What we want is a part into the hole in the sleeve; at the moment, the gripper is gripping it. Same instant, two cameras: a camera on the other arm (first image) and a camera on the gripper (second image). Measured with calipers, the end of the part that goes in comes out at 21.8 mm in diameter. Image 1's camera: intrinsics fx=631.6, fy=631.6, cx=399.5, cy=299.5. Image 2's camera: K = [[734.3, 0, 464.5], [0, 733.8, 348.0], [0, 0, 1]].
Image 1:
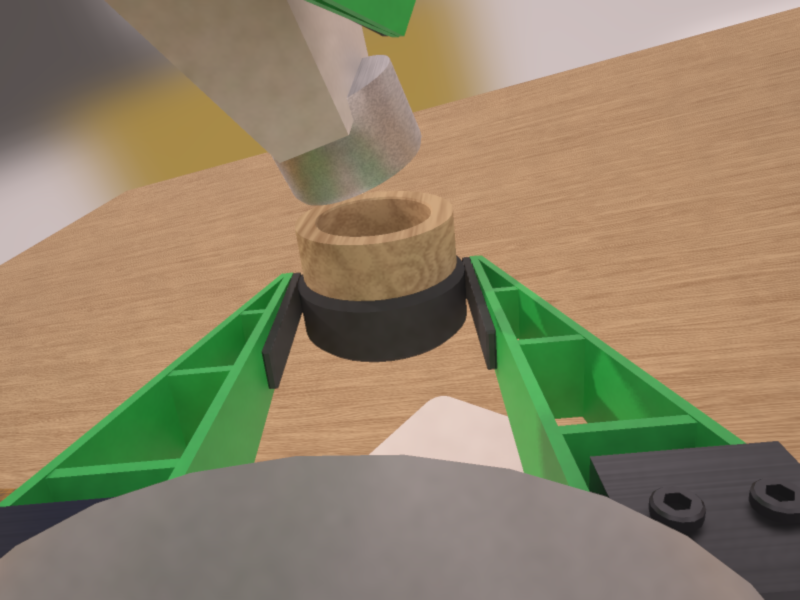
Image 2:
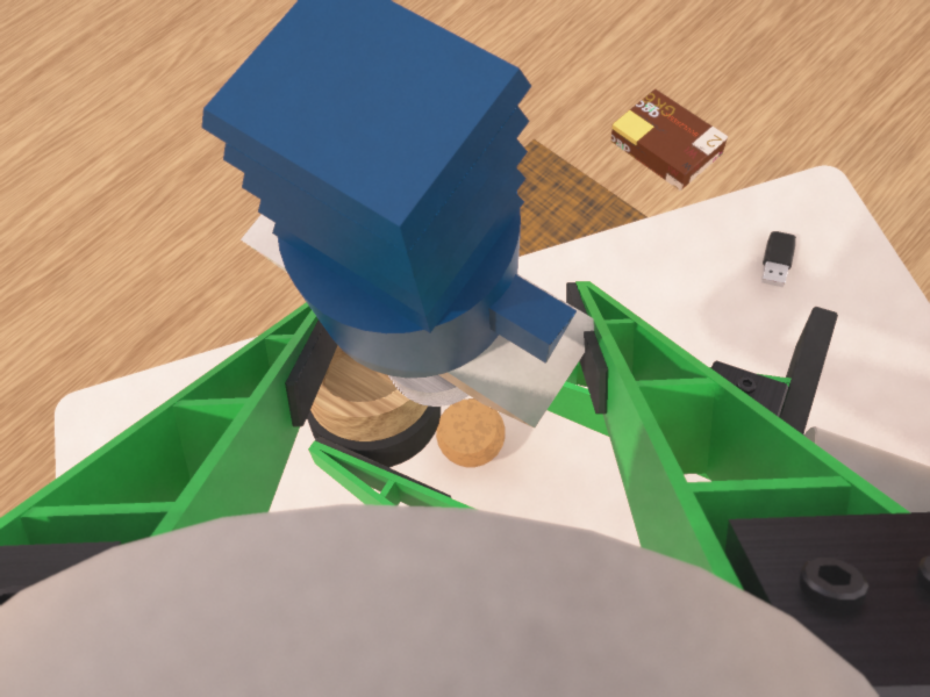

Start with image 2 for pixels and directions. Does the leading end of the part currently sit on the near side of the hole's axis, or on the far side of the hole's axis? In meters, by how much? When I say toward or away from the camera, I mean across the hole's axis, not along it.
0.0126 m to the near side
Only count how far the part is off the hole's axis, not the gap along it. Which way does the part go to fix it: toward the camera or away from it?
Away from the camera, 12.6 mm.
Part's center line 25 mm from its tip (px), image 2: [426, 316]
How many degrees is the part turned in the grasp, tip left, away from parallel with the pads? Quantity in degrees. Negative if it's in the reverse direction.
0
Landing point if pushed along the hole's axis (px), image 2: [440, 394]
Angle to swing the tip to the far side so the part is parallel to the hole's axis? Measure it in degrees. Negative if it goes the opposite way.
-19
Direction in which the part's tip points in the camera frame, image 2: [0.05, 0.30, 0.95]
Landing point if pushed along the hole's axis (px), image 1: [370, 254]
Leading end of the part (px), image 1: [359, 167]
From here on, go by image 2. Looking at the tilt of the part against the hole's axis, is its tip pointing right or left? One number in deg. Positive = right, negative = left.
5
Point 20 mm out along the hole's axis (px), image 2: [353, 305]
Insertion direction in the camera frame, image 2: [0.01, 0.59, 0.81]
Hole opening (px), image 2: [364, 360]
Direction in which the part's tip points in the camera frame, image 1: [0.39, 0.76, 0.52]
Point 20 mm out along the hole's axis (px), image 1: [360, 109]
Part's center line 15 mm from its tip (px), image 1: [314, 76]
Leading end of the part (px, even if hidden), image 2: [437, 356]
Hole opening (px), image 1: [373, 215]
